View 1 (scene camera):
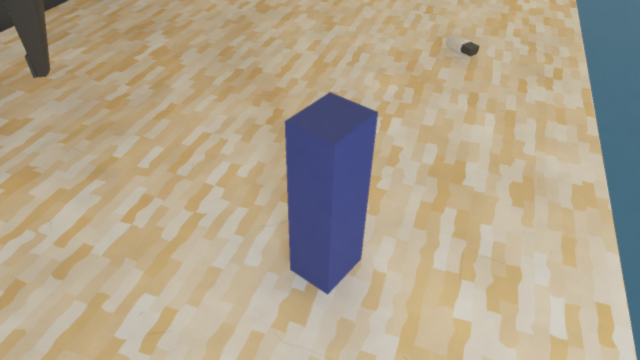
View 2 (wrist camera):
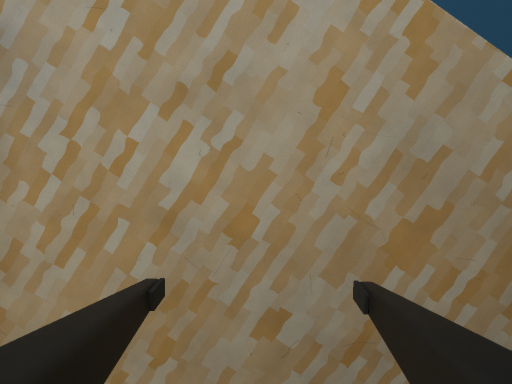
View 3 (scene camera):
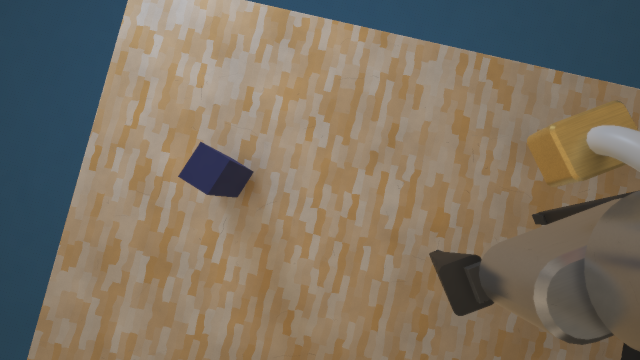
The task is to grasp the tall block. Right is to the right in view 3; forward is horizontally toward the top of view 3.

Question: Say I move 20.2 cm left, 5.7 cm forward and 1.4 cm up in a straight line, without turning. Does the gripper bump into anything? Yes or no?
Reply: Yes
